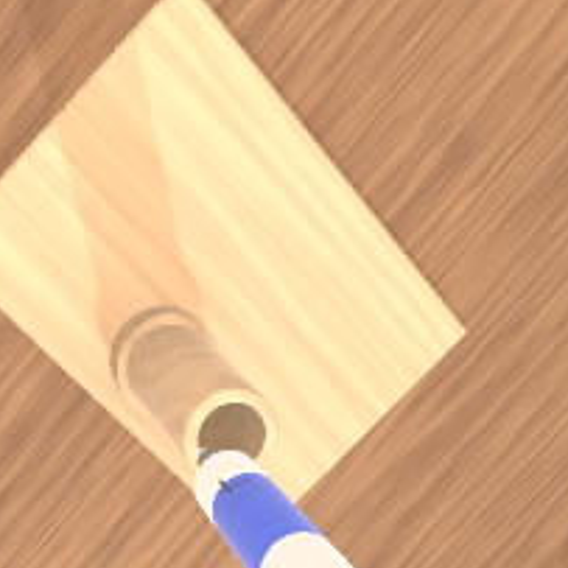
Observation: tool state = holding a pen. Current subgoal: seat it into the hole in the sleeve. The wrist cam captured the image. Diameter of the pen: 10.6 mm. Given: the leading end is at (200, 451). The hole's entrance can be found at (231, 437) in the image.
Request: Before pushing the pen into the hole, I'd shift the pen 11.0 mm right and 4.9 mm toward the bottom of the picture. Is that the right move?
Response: No. Tilt the pen's rear end 4° right and 6° toward the bottom of the picture, pivoting on its leading end. Then make that move, and push it straight in.
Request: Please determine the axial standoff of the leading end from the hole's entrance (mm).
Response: 17.3 mm
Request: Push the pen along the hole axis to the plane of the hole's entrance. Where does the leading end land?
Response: (172, 417)
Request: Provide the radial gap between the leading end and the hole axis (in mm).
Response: 12.0 mm
